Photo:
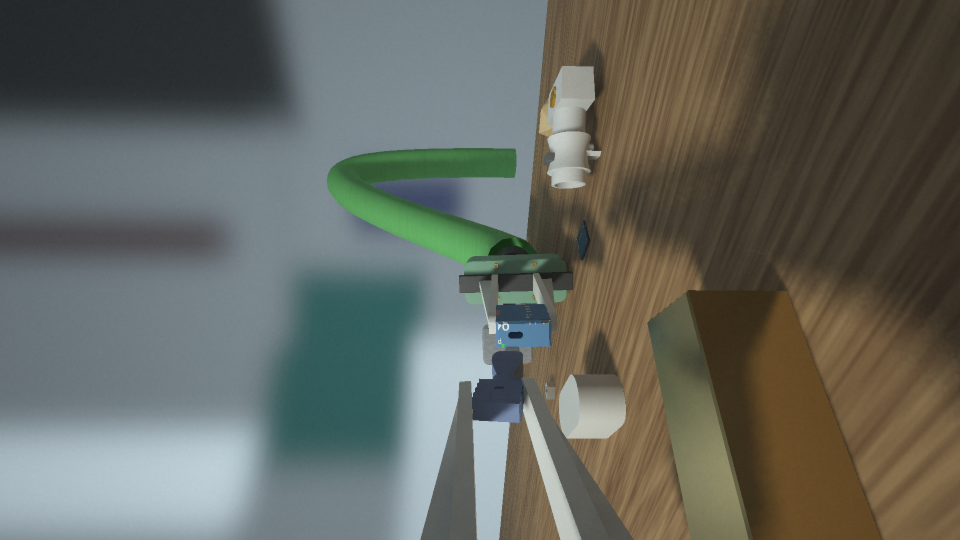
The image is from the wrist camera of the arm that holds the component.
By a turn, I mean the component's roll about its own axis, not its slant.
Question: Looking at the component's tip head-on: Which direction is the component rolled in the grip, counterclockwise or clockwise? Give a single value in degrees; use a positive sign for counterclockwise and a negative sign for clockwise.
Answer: 0
